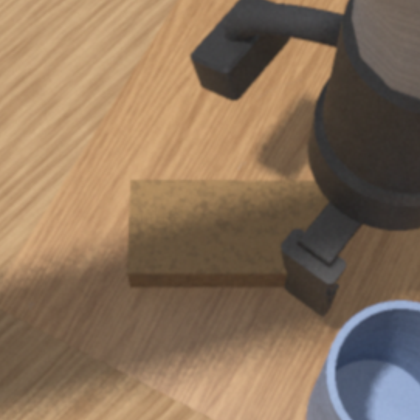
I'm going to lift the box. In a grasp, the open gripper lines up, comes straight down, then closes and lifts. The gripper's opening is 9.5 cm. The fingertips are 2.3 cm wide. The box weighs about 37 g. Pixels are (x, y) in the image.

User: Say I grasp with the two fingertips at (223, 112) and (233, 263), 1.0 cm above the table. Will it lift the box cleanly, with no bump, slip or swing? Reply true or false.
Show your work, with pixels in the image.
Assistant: Way in: a finger hits the box at (257, 255).
Answer: false
